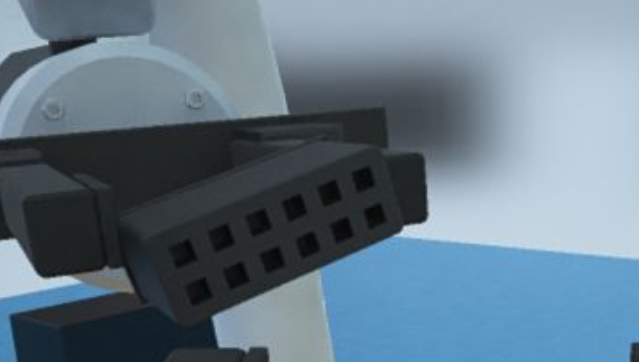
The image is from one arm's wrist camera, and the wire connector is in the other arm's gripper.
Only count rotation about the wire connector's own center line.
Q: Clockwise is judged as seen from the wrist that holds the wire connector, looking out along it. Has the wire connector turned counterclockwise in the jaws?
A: no

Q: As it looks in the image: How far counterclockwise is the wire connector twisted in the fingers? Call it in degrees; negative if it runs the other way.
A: +14

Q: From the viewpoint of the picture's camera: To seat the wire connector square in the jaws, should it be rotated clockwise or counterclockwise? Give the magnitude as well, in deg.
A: clockwise, 14°
